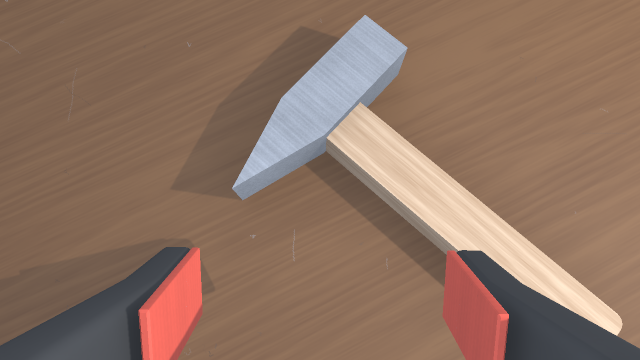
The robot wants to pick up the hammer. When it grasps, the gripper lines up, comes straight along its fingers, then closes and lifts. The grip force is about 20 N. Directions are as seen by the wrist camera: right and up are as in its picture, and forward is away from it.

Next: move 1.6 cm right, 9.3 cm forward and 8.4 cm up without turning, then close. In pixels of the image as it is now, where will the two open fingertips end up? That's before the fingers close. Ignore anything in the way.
[281, 77] and [423, 78]

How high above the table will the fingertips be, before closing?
1.1 cm

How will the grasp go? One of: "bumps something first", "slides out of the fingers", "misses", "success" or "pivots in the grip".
success

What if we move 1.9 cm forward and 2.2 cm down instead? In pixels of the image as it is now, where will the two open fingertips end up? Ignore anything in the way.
[216, 332] and [428, 334]

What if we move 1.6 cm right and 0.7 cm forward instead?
[257, 275] and [488, 278]
